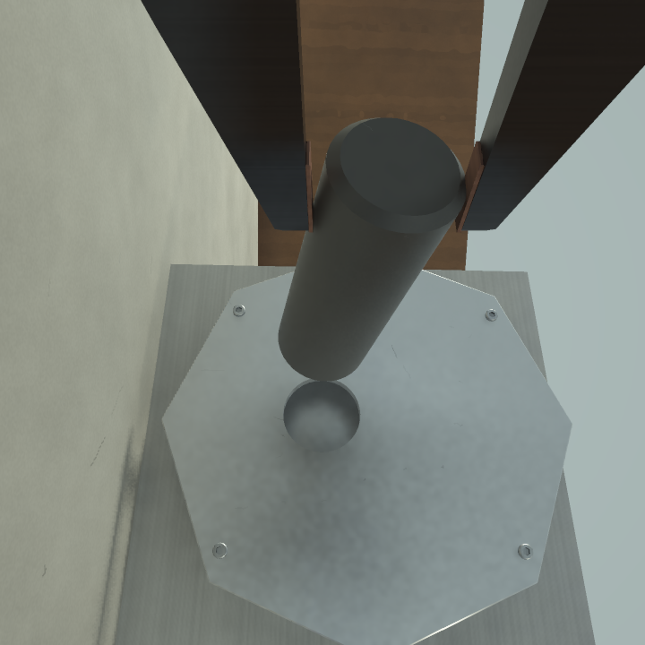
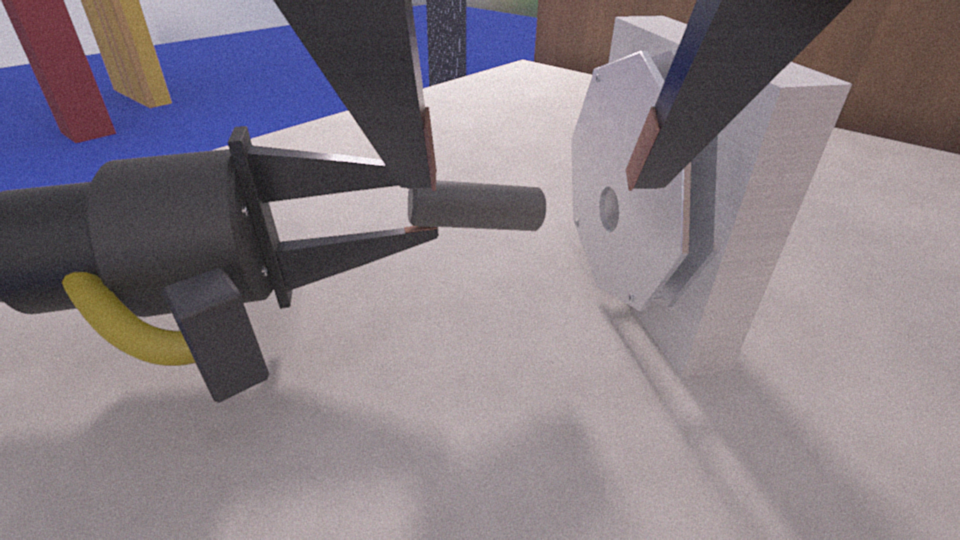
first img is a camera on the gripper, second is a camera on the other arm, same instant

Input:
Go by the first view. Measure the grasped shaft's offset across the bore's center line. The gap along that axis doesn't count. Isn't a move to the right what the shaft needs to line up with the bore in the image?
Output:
Yes
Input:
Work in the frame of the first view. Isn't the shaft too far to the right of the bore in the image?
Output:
No
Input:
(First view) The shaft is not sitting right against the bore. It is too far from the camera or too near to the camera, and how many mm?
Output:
Too far from the camera, by 9 mm.
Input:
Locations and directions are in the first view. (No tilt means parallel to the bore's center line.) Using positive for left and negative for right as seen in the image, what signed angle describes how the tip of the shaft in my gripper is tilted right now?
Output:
9°
